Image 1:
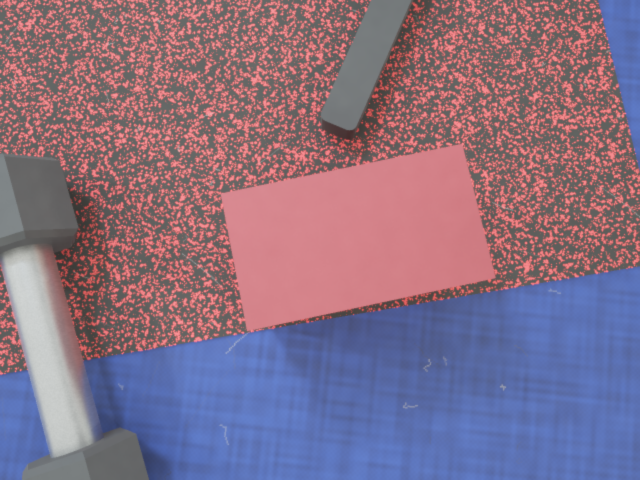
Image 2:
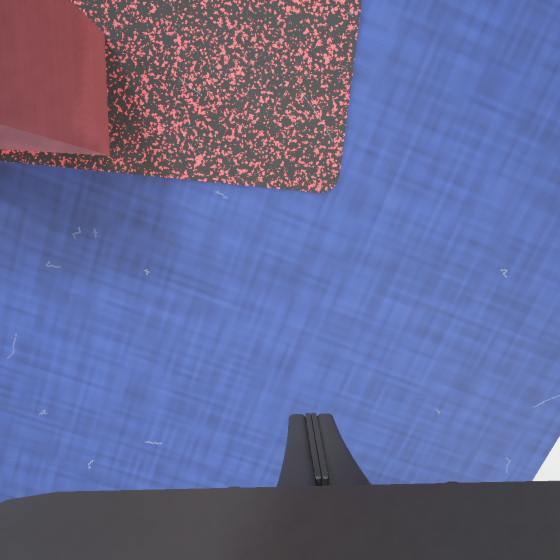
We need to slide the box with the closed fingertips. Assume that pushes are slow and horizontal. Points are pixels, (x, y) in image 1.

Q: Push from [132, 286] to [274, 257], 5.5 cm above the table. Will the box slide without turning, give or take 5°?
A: Yes.
